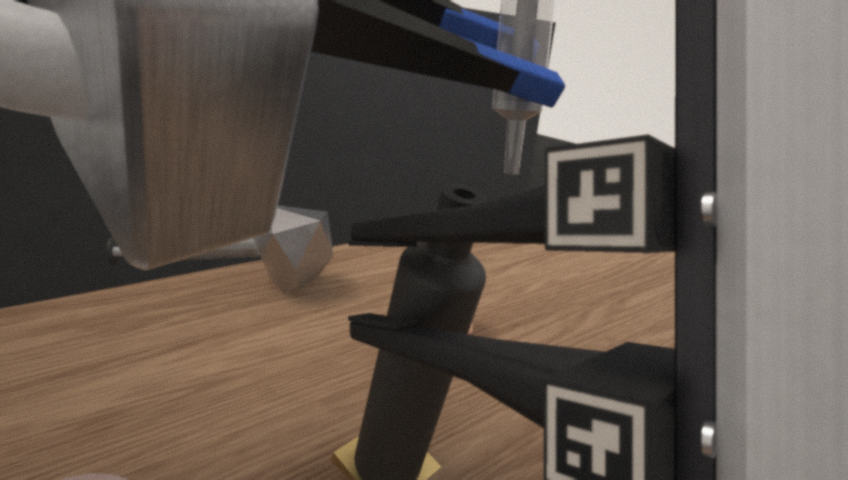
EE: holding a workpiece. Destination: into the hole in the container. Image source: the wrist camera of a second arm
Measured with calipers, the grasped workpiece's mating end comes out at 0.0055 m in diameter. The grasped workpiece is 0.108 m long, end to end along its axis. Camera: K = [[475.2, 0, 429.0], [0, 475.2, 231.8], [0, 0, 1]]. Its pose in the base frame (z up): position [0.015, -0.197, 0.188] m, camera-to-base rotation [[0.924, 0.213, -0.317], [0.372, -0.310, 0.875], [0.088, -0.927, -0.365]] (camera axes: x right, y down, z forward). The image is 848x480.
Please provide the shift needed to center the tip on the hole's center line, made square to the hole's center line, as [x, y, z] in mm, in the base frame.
[-6.5, -26.3, -0.7]
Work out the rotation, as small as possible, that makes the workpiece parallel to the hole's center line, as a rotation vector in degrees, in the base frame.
[8, 14, 0]
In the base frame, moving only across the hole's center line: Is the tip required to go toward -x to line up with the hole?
Yes
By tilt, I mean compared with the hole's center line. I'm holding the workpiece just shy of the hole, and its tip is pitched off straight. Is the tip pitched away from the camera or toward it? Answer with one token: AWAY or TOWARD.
TOWARD
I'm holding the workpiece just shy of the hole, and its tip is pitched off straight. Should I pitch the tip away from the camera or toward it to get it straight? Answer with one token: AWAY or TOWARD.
AWAY
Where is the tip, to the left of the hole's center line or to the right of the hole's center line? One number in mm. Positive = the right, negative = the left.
+11.0
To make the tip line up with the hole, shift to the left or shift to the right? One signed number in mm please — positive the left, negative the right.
+11.0
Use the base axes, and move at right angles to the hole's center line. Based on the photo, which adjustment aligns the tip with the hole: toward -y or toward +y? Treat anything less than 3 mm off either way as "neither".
-y
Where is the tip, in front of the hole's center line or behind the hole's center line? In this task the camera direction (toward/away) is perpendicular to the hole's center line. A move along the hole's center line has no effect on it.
Behind
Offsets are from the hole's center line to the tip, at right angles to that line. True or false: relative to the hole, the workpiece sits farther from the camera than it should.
True
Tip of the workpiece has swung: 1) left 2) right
2
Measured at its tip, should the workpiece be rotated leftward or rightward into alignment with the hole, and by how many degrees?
Leftward, 12.3°
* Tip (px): (511, 173)
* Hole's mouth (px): (464, 193)
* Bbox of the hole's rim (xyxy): [453, 188, 475, 199]
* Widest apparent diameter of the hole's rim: 23 px
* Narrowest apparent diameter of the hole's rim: 9 px
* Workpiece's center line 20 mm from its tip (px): (517, 106)
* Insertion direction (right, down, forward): [-0.22, 0.85, 0.47]
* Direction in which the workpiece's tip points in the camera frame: [-0.05, 0.96, 0.28]
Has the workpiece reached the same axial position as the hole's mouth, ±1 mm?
Yes
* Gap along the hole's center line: 0.8 mm
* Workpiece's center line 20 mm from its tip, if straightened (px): (531, 110)
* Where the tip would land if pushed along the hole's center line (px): (510, 175)
